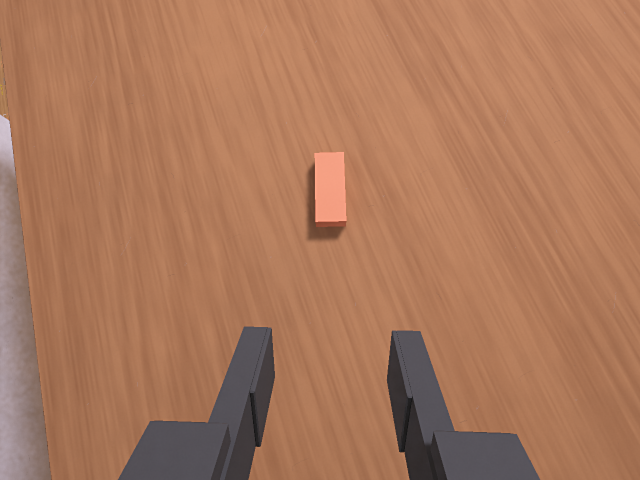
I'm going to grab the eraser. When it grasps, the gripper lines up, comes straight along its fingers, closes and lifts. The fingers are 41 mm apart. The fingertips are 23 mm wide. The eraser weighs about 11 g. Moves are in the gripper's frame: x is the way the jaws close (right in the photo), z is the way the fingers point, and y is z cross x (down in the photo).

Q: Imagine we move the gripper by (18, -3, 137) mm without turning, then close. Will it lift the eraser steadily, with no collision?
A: No.

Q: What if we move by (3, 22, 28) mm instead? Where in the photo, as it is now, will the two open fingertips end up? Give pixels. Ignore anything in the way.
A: (292, 346) and (383, 348)

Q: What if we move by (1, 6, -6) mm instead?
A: (275, 376) and (393, 379)
